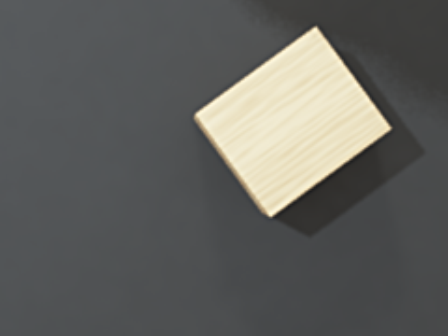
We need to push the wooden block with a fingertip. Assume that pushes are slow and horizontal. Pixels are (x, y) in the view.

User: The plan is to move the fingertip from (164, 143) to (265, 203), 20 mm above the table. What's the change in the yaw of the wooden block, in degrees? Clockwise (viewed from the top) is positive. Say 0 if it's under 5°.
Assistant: -16
